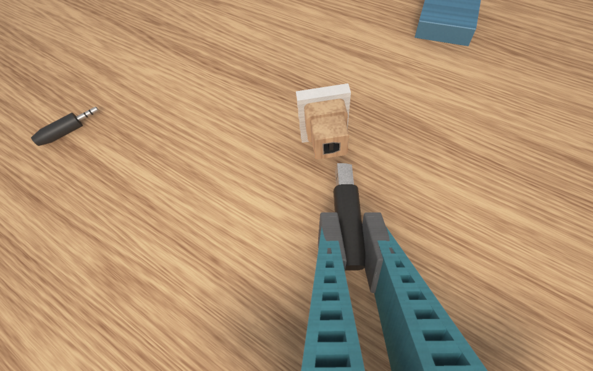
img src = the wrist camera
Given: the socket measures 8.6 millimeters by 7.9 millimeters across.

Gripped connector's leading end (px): (343,167)
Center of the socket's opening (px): (331,148)
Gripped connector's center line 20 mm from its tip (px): (346,204)
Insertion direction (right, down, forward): [-0.13, -0.87, 0.48]
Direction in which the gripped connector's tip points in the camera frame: [-0.01, -0.88, 0.47]
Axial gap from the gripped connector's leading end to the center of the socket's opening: 11.6 mm
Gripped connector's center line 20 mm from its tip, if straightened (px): (351,203)
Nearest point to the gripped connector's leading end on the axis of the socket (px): (335,167)
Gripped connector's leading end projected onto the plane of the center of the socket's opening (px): (339,148)
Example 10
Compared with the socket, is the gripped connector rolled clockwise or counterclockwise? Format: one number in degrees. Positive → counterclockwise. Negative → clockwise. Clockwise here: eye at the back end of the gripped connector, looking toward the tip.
-6
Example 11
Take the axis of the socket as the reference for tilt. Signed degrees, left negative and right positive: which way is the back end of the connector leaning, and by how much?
-7°
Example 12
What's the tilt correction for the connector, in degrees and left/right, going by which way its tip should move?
7° left
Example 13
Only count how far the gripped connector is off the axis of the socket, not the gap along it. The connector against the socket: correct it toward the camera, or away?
toward the camera
